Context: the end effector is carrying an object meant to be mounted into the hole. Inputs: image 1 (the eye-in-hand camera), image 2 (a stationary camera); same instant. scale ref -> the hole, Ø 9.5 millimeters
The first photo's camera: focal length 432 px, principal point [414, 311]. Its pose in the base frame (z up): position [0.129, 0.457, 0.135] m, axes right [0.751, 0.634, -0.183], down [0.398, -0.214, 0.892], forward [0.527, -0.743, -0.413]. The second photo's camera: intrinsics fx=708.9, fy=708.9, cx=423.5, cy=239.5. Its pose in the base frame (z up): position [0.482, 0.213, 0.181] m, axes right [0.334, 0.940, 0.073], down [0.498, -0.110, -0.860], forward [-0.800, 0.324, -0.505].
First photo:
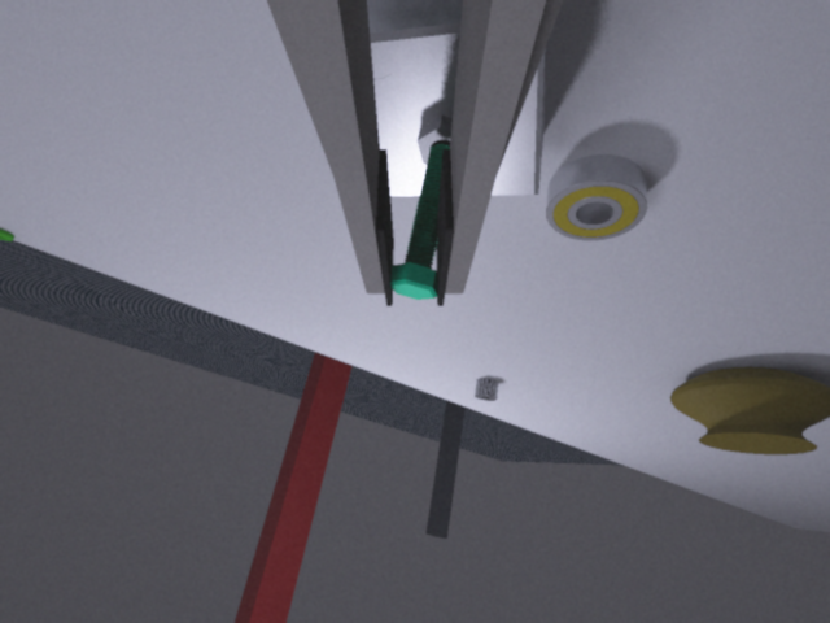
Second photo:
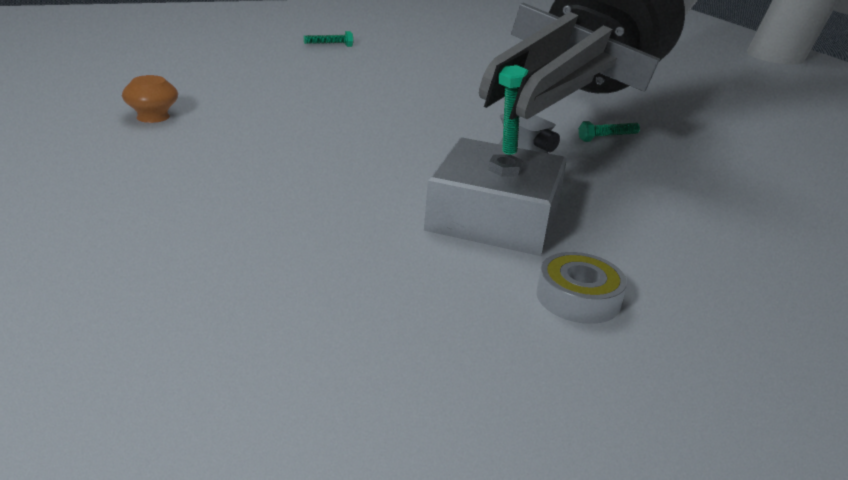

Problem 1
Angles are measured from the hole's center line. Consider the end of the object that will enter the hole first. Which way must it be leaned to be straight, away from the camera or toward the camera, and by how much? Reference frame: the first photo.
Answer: Away from the camera, 10°

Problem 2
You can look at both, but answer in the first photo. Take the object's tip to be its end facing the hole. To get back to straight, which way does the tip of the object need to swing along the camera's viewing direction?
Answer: Away from the camera

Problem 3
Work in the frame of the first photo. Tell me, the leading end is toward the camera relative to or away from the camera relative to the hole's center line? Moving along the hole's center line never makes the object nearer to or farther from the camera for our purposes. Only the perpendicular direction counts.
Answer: toward

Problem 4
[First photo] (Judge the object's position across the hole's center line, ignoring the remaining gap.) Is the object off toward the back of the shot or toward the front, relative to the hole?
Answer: Toward the front
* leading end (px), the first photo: [442, 152]
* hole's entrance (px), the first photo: [444, 151]
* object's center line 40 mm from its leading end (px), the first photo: [415, 278]
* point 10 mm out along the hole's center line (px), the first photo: [439, 176]
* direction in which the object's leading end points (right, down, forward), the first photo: [0.20, -0.95, 0.26]
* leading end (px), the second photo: [509, 150]
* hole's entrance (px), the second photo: [506, 160]
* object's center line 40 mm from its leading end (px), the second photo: [513, 78]
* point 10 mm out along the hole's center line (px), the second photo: [508, 142]
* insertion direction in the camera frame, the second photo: [-0.07, 0.86, 0.50]
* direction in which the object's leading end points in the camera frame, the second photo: [0.03, 0.79, 0.61]
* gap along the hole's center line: 4 mm
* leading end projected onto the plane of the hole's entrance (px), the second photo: [508, 158]
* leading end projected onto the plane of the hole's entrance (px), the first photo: [444, 142]
